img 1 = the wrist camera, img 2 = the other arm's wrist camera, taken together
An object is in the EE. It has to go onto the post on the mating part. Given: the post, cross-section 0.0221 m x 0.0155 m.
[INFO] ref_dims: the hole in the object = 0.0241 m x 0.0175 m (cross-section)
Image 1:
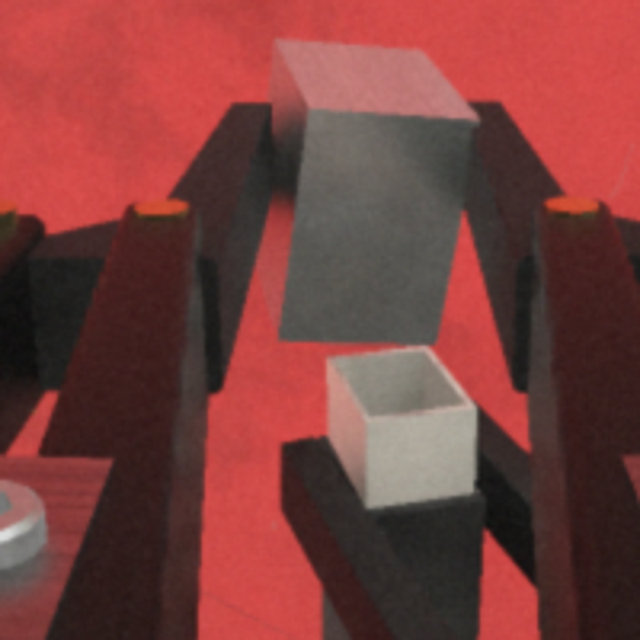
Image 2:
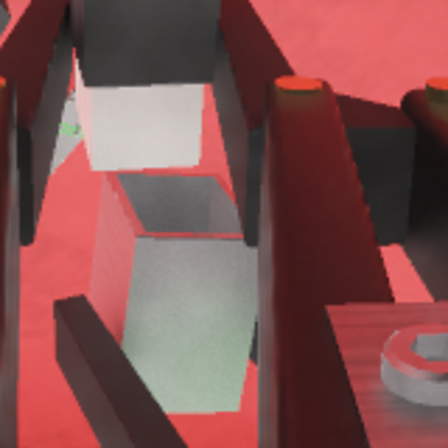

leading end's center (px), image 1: x=337, y=293
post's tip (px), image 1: x=398, y=381
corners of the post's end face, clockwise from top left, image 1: x=326, y=356, x=427, y=345, x=477, y=407, x=365, y=422
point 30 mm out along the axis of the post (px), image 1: x=399, y=175
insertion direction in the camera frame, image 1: [0.01, 0.97, 0.26]
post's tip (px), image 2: x=133, y=132
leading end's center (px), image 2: x=182, y=202
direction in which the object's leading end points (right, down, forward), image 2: [0.12, -0.96, -0.25]
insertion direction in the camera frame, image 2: [0.02, -0.91, -0.40]
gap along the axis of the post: 14 mm
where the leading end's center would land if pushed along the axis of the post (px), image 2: x=186, y=126
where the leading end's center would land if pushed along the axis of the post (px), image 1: x=338, y=384

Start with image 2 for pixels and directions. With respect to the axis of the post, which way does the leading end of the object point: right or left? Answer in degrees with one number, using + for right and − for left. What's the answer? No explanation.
5.1

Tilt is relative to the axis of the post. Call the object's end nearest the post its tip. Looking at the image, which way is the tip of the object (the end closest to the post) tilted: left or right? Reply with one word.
right

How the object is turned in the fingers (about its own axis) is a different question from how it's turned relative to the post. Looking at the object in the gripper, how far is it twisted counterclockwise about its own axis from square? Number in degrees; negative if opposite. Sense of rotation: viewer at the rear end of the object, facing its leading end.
12.3

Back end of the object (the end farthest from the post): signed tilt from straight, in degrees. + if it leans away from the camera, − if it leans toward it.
-9.6°

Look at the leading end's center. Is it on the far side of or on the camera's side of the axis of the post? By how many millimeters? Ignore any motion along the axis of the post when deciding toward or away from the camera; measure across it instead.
3 mm to the far side

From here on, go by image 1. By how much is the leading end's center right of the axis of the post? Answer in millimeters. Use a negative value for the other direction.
-8

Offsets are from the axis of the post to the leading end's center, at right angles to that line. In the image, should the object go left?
No
